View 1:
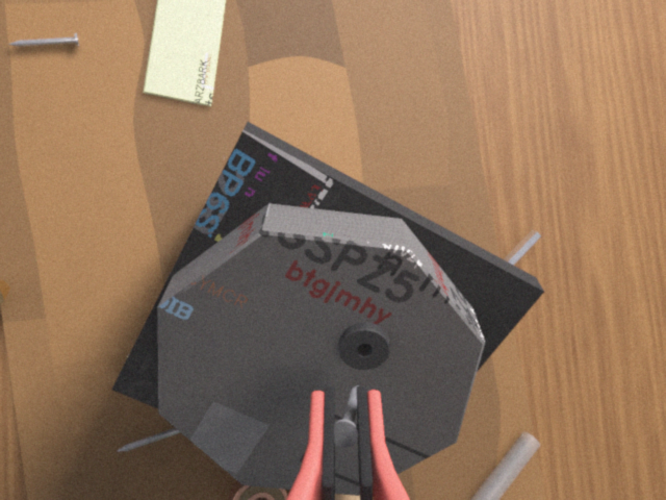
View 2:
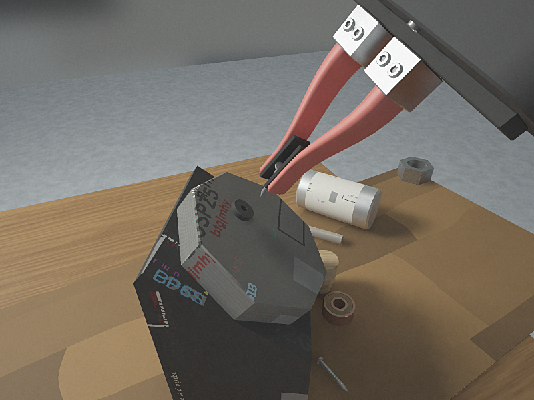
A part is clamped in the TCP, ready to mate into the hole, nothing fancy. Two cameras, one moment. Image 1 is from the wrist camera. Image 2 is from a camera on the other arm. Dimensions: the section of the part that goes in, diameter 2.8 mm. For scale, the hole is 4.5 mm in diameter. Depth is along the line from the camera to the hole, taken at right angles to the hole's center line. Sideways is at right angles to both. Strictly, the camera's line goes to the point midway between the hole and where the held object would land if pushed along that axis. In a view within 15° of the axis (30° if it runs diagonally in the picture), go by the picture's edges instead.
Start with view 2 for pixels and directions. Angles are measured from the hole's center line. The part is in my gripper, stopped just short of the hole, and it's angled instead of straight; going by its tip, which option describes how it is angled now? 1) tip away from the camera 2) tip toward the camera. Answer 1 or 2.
1

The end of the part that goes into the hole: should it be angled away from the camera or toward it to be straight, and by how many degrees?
Toward the camera, 18°

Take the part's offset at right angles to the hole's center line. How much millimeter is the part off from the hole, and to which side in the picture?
3 mm to the right

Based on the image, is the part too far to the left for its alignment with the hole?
No

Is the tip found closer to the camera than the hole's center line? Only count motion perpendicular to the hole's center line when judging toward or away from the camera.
Yes

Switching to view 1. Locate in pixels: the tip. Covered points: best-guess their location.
(357, 386)

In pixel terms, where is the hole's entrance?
(364, 350)

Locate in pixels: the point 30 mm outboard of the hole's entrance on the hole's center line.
(369, 423)

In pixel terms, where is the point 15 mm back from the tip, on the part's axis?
(351, 409)

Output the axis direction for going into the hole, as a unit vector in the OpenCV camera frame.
[0.01, -0.45, 0.89]

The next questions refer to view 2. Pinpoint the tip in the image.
(260, 196)

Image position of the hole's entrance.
(244, 208)

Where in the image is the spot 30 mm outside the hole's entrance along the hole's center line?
(273, 175)

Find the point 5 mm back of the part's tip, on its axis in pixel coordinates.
(263, 191)

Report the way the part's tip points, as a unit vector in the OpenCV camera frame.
[-0.38, 0.55, 0.74]

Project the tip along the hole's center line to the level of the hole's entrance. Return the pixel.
(246, 211)

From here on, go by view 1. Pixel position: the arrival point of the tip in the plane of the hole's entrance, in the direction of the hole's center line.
(356, 354)
